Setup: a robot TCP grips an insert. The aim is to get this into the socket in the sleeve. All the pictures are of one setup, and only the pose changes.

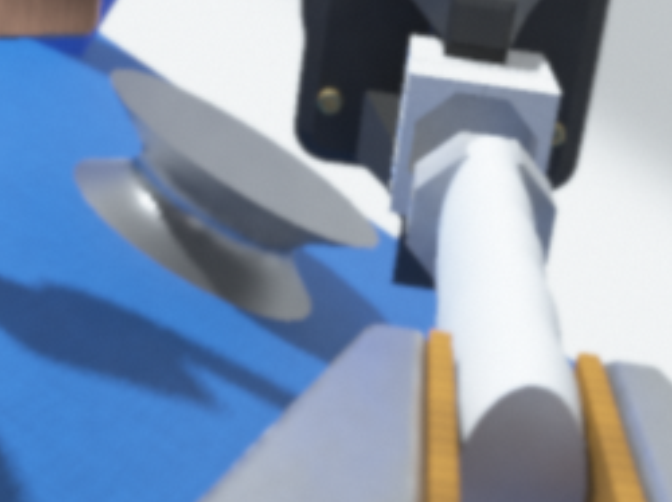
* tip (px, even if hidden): (477, 197)
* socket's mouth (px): (472, 154)
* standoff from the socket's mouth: 16.2 mm

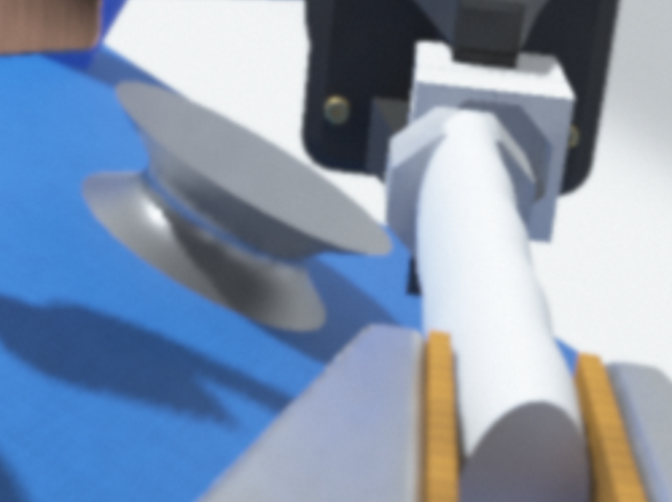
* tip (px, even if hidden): (453, 170)
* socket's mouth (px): (485, 163)
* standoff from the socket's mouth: 11.3 mm

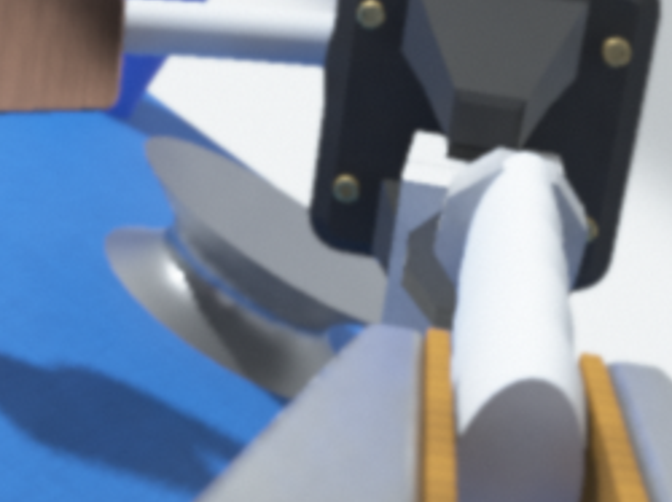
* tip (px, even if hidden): (510, 215)
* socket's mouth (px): (472, 270)
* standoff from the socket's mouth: 0.2 mm

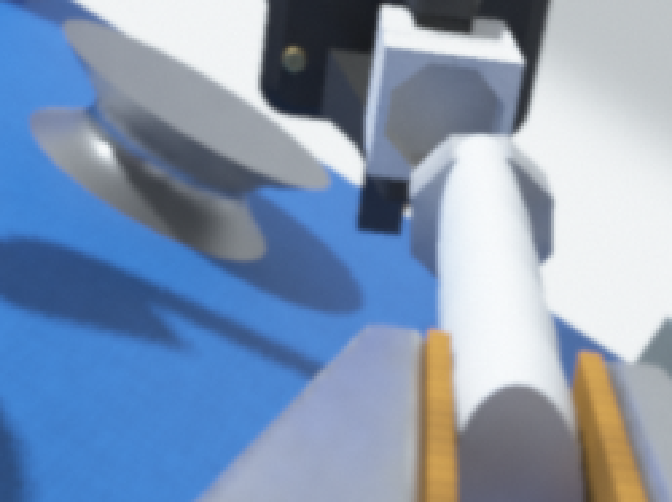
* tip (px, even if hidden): (478, 197)
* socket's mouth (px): (444, 119)
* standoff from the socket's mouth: 29.1 mm

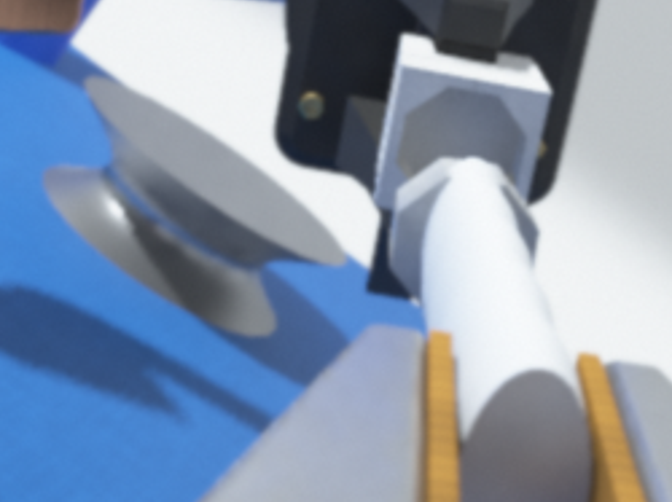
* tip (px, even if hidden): (458, 223)
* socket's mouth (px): (461, 150)
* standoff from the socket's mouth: 16.6 mm

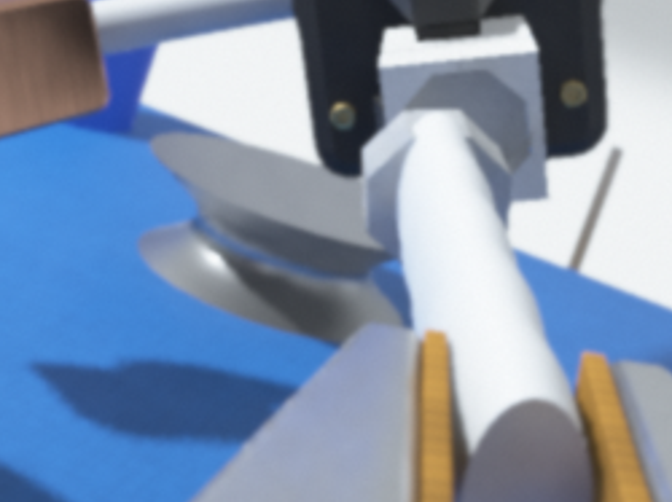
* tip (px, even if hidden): (429, 171)
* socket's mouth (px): (465, 133)
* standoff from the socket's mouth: 11.6 mm

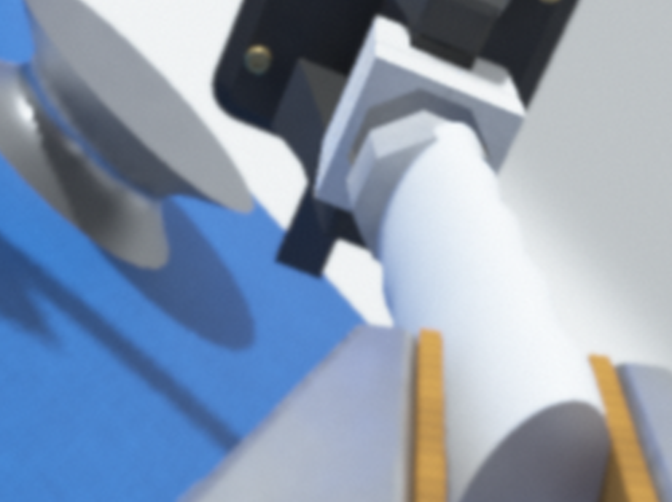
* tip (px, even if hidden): (418, 177)
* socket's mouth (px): (418, 157)
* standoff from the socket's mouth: 6.5 mm

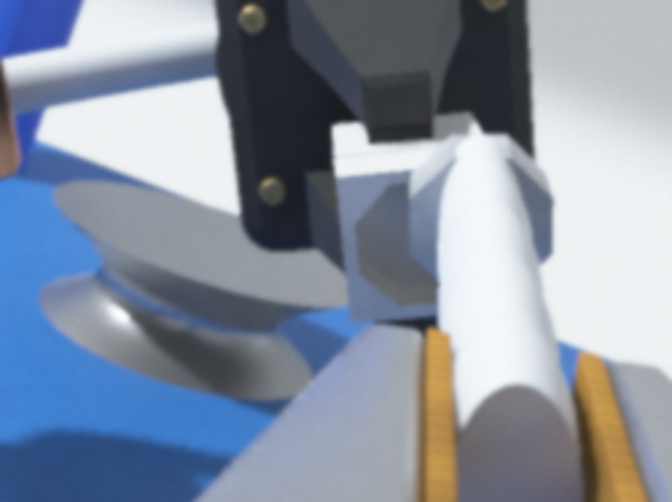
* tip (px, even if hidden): (478, 197)
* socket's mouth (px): (422, 243)
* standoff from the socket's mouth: 6.3 mm
